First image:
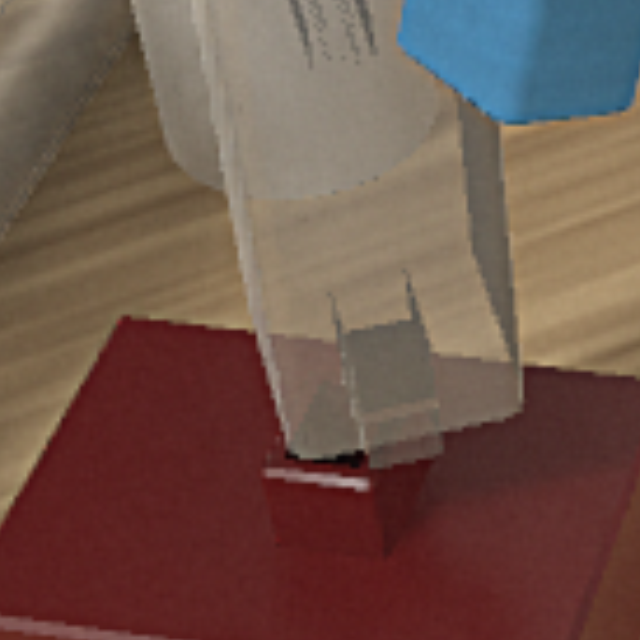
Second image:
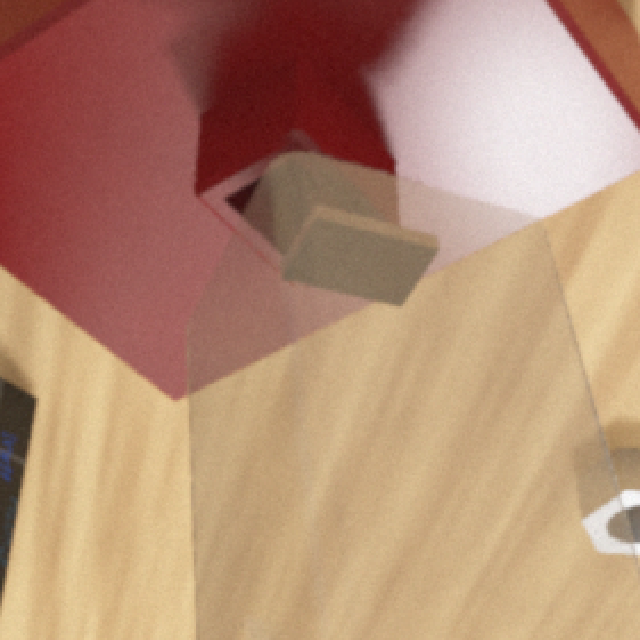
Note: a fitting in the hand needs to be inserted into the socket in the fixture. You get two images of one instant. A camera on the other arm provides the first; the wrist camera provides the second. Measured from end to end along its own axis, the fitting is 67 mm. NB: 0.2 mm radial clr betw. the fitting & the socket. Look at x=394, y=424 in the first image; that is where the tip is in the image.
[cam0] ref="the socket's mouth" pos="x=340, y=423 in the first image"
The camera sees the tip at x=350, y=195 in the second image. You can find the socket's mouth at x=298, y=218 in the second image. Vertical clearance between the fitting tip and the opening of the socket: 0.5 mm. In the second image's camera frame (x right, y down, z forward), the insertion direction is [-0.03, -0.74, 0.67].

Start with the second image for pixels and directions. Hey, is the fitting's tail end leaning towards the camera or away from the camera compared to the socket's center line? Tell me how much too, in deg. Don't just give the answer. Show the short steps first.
If it were straight, the fitting would be seen about 42° from end-on
It's seen about 43° from end-on
Its tail end leans 43 - 42 = 1° away from the camera, so its tip points towards the camera
=> away, 1°
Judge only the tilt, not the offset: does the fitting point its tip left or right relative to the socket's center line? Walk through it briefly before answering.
Tip at x=350, y=195
20 mm back along its center line: x=395, y=498
If it were straight, that would be at x=355, y=498
The difference has a component of 39.8 px right
At about 22.31 px/mm, that's 39.8 / 22.31 = 1.8 mm
Its tail end leans asin(1.8 / 20) = 5° that way, so its tip points left
=> left
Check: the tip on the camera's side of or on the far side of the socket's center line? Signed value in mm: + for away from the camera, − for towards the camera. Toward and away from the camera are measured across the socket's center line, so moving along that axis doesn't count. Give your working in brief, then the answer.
The second image: tip at x=350, y=195, socket at x=298, y=218
The first image: tip at x=394, y=424, socket at x=340, y=423
Let g be the gap along the axis, d the offset away from the second image's camera, and s the offset to the right in the second image
s ≈ 2.8 mm
In the second image it looks -1.3 mm out along the axis: 0.68 g + 0.73 d - 0.02 s = -1.3
In the first image it looks -0.7 mm out along the axis: 0.74 g - 0.3 d - 0.6 s = -0.7
Solving: g = 0.5 mm, d = -2.1 mm
=> -2.1
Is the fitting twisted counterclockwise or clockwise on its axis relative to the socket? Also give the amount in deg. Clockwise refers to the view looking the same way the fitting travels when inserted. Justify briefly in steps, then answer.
Across its tip, its midline runs from x=291, y=179 to x=407, y=210
Matched to the socket, that would run from x=312, y=158 to x=386, y=230
So it's rolled about 30° counterclockwise
=> counterclockwise, 30°
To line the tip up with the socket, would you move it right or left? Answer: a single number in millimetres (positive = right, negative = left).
-2.8
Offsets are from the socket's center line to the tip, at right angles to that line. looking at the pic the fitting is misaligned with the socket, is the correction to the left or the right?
to the left
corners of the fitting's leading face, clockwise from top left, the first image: x=345, y=392, x=418, y=377, x=444, y=455, x=370, y=472
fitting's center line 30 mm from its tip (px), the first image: x=342, y=46
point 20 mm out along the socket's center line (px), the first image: x=286, y=169
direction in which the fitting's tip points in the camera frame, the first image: [-0.02, 0.64, 0.77]
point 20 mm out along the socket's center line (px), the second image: x=293, y=517
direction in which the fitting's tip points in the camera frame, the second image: [-0.12, -0.74, 0.66]
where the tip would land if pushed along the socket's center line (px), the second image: x=350, y=189
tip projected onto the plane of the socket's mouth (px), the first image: x=395, y=429
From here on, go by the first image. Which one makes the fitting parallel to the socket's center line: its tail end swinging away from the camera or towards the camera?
away
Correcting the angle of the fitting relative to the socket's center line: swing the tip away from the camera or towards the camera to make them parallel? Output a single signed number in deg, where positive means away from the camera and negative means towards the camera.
-5
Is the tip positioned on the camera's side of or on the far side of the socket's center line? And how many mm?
camera's side, 1.5 mm
